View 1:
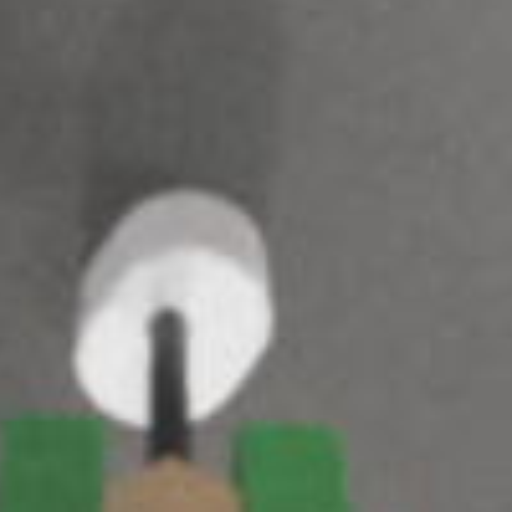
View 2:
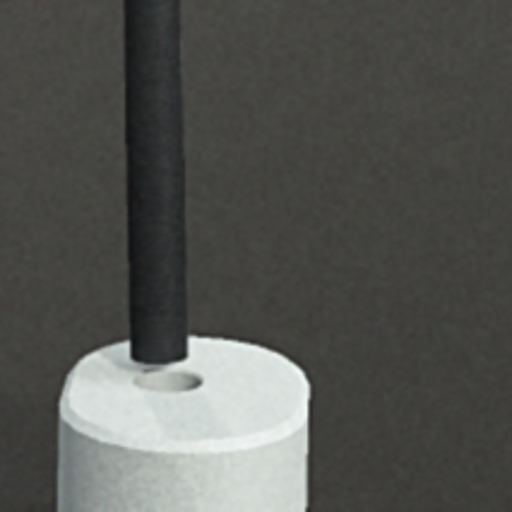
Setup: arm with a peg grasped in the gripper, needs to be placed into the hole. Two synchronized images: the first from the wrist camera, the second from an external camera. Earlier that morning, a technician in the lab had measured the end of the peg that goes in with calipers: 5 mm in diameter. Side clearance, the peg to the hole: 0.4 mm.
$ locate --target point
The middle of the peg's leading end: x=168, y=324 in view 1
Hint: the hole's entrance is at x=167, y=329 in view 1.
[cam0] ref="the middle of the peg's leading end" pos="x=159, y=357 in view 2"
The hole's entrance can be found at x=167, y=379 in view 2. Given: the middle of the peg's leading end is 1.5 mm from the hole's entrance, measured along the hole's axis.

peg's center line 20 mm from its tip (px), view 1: x=168, y=408
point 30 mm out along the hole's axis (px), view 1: x=169, y=477
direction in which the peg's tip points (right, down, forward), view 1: [0.03, -0.54, 0.84]
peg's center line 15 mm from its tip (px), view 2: x=155, y=179
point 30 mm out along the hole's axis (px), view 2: x=174, y=27
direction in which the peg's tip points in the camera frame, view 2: [0.02, 1.00, -0.01]
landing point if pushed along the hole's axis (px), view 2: x=158, y=373
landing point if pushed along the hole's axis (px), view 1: x=168, y=318
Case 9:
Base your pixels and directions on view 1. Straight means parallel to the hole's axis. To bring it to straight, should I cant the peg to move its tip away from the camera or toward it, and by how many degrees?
Tip toward the camera, 4°
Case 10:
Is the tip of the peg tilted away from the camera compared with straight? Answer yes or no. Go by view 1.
yes
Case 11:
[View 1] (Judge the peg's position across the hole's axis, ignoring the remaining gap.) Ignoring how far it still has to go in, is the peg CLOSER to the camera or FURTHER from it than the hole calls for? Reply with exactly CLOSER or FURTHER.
CLOSER
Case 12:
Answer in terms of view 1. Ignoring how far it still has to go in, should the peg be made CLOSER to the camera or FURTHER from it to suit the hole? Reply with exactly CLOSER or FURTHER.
FURTHER
